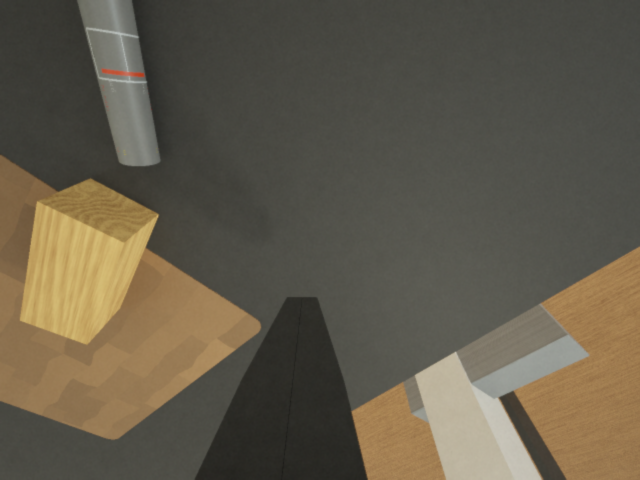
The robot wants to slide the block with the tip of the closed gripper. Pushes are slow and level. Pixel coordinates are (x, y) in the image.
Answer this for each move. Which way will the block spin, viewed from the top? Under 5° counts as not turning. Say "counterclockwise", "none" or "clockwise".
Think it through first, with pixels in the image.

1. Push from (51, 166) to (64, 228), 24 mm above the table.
Center of mass: (88, 267)
The line of the push goes through the center of mass.
That leaves almost no lever to turn it.
Answer: none
